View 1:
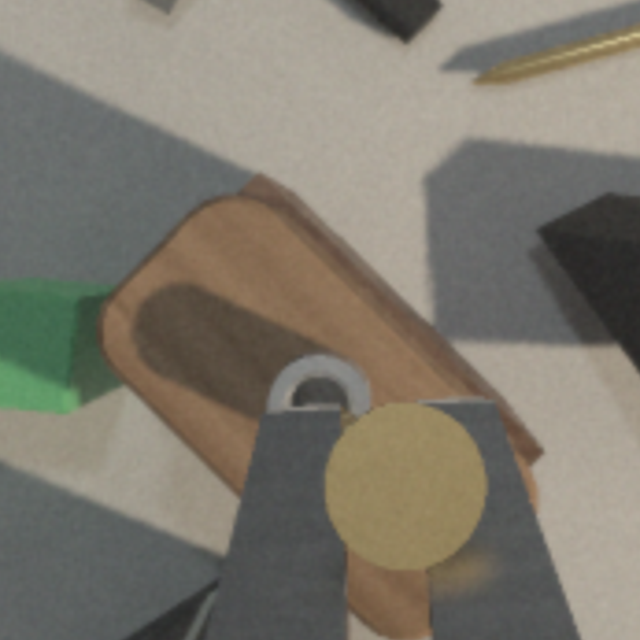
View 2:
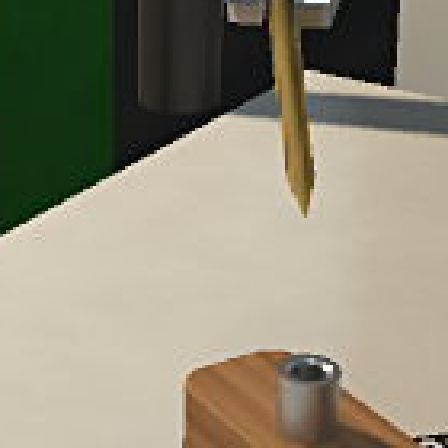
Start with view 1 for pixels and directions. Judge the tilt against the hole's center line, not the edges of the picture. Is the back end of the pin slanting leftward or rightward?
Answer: It slants rightward.

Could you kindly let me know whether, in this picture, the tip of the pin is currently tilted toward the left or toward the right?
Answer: The tip is tilted toward the left.

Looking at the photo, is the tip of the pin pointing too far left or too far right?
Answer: It's pointing too far left.

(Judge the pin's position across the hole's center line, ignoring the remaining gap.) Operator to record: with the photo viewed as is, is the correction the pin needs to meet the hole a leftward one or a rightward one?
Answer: Leftward

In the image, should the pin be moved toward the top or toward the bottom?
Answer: Bottom

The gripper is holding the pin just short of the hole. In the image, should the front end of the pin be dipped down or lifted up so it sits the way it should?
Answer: up

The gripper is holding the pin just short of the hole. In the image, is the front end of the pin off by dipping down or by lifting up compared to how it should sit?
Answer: down

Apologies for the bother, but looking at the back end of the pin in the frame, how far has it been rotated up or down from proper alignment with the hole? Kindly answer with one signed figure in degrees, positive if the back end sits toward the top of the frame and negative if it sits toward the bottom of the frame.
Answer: +2°
